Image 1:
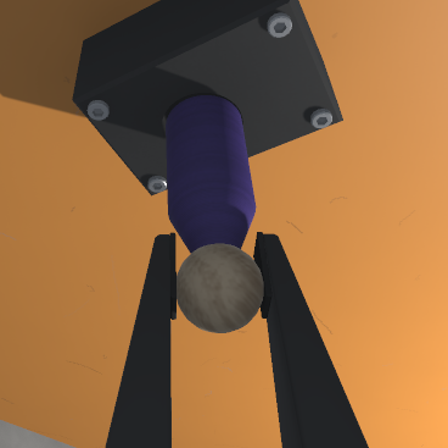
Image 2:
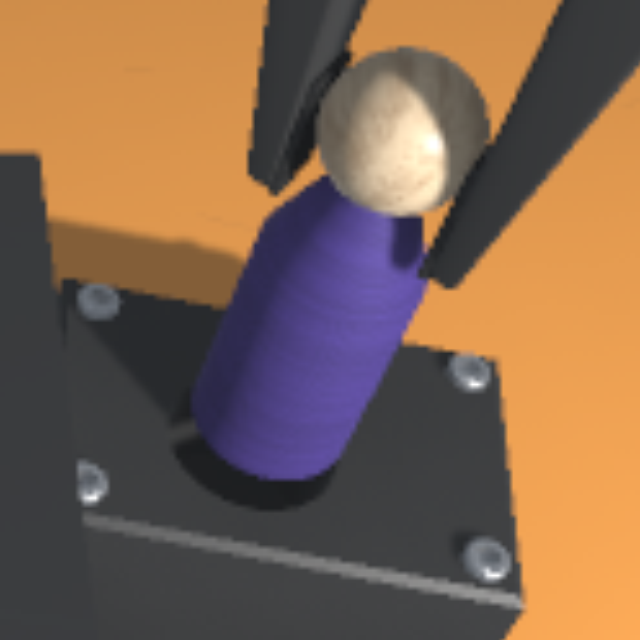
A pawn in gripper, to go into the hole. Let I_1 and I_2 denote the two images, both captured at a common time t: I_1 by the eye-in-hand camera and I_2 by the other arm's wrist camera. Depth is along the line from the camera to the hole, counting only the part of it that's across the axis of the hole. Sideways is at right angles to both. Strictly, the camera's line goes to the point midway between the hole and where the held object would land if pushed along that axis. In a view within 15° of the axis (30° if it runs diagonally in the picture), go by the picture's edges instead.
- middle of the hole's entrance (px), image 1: (202, 126)
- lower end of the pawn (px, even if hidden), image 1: (203, 125)
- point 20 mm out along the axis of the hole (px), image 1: (205, 172)
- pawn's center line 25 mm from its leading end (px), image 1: (209, 187)
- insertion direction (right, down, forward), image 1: [-0.01, -0.73, 0.69]
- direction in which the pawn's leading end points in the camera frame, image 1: [-0.03, -0.74, 0.67]
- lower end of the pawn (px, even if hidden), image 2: (267, 417)
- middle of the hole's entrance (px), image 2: (252, 440)
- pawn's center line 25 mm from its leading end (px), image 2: (322, 302)
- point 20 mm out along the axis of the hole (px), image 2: (293, 348)
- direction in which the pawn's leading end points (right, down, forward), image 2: [-0.12, 0.65, 0.75]
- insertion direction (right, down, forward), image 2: [-0.12, 0.66, 0.74]
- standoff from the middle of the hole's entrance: 2.7 mm
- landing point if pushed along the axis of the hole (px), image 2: (262, 430)
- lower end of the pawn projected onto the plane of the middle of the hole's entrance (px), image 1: (203, 119)
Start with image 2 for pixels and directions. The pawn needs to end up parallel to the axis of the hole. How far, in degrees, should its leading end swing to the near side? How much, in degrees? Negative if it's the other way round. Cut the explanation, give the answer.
1
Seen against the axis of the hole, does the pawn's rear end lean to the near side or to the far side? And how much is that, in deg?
1° to the near side
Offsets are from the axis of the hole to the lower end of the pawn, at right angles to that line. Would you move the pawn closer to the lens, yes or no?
Yes
